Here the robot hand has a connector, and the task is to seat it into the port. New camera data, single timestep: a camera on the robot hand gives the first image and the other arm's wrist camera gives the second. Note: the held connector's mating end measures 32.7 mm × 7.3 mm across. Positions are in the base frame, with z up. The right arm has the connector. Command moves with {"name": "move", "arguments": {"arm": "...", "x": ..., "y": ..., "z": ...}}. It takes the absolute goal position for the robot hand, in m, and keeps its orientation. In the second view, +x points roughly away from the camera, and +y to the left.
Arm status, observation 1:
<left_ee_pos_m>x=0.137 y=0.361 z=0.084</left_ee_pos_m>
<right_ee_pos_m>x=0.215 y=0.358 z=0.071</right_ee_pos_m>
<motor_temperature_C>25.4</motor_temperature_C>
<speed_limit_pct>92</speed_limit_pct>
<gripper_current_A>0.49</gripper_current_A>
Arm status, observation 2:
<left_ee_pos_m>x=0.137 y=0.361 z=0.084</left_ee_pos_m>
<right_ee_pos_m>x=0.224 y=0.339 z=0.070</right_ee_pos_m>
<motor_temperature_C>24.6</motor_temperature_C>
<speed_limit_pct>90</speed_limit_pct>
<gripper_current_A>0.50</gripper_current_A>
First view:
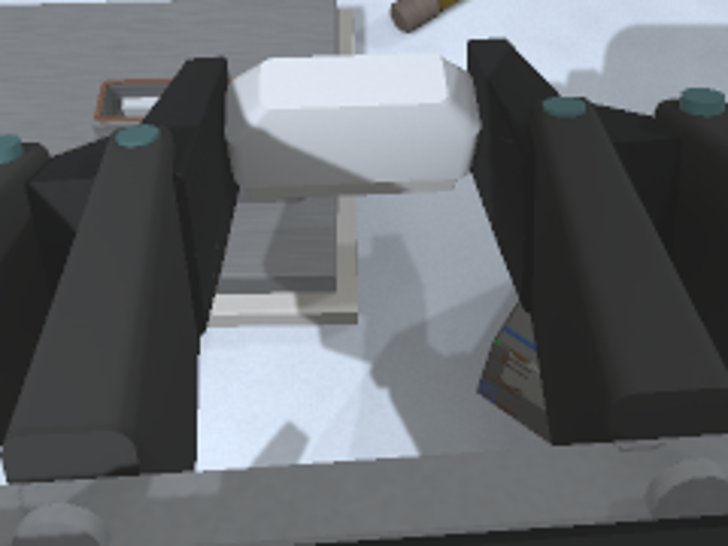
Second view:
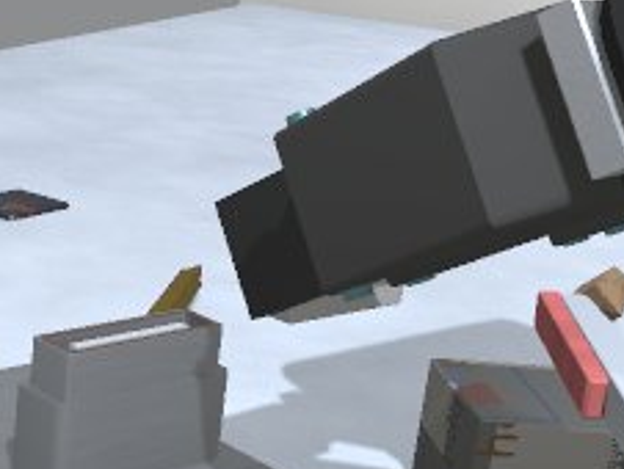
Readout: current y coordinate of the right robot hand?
0.339

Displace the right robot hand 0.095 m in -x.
{"name": "move", "arguments": {"arm": "right", "x": 0.129, "y": 0.339, "z": 0.070}}
